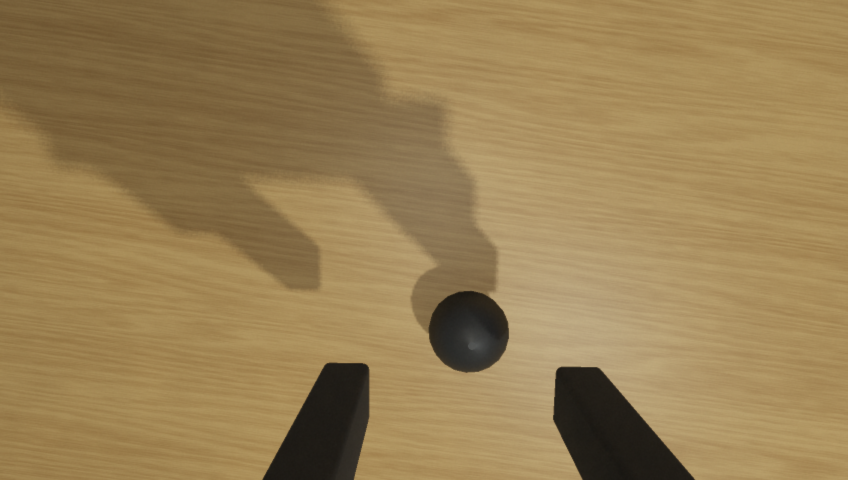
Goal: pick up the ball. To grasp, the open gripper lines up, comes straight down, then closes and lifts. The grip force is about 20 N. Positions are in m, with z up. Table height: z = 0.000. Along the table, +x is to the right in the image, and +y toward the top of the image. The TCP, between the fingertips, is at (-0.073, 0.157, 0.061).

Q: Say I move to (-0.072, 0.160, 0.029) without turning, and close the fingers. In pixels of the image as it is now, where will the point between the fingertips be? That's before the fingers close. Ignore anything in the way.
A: (459, 344)

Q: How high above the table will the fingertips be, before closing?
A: 0.029 m

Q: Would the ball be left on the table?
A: Yes

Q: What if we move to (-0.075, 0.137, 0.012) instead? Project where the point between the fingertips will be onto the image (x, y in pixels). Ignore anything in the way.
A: (447, 381)

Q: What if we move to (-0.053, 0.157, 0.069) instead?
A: (536, 407)

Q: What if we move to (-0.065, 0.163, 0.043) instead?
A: (481, 348)
